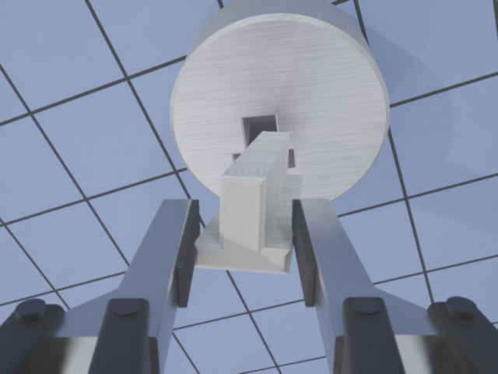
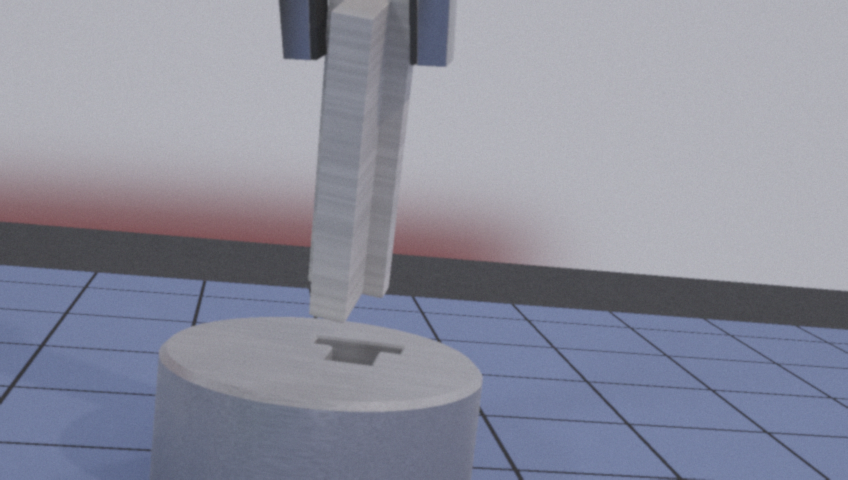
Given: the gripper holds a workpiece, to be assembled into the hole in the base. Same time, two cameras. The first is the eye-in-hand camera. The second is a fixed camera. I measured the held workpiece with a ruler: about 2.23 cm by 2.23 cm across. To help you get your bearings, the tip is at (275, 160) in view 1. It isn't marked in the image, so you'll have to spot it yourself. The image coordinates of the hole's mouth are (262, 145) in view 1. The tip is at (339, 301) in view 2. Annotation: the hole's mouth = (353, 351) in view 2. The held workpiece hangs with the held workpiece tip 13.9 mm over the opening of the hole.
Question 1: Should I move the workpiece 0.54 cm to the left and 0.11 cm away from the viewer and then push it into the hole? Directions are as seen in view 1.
No. Swing the workpiece's tail end 5° to the right and 20° away from the viewer, pivoting on its tip. Turn it 7° anticlockwise, as seen from its tail end. Then make that move, and guide it straight in.
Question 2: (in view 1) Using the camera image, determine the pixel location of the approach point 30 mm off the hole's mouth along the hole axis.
(260, 184)
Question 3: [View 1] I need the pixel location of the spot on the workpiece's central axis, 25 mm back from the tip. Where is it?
(268, 172)
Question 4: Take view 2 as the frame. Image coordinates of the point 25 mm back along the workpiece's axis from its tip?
(346, 224)
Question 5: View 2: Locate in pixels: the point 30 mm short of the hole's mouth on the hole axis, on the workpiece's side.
(364, 247)
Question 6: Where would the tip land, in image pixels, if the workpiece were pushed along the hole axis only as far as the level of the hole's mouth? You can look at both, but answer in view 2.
(334, 348)
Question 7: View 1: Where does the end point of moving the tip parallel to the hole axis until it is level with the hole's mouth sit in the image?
(275, 143)
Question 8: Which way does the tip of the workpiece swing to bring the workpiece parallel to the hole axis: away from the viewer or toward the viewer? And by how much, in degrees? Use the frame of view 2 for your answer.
21° toward
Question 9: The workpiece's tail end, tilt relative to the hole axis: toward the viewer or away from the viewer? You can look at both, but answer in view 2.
Toward
